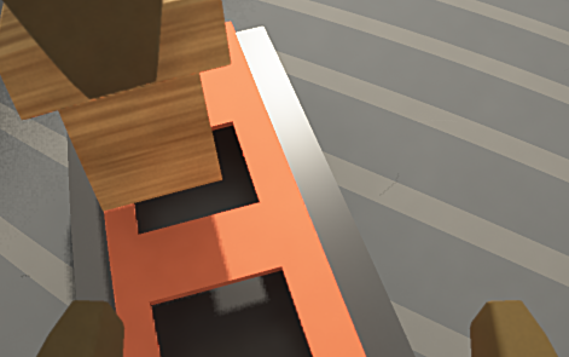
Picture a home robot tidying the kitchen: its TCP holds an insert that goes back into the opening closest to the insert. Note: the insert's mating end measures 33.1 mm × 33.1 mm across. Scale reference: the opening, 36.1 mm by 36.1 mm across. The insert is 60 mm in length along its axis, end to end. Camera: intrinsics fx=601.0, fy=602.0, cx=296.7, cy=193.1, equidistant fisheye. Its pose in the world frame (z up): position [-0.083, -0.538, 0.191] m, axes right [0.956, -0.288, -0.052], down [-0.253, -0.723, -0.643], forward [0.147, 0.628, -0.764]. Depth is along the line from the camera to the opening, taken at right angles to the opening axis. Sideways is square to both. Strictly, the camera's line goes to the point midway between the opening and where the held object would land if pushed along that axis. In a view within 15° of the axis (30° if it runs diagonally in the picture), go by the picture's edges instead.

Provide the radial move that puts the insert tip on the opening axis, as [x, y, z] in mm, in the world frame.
[7.6, 2.6, 0.0]
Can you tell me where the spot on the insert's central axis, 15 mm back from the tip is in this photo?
[142, 116]
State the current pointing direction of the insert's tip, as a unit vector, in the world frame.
[0.00, 0.00, -1.00]
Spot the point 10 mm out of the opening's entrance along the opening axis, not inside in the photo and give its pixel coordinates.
[181, 150]
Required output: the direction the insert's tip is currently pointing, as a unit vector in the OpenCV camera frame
[0.05, 0.64, 0.76]
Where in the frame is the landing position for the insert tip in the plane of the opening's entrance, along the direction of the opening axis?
[165, 186]
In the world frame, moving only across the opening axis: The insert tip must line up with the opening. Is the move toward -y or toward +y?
+y
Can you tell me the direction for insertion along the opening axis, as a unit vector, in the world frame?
[0.00, 0.00, -1.00]
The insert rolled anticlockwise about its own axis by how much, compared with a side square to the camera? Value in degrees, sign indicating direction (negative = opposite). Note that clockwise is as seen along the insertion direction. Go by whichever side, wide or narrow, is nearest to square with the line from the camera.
-5
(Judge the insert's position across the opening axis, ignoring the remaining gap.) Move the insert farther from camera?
Yes
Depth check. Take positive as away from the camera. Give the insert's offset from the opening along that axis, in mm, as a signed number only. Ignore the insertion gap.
-2
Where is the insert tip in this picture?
[154, 155]
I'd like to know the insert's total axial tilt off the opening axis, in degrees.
0 deg
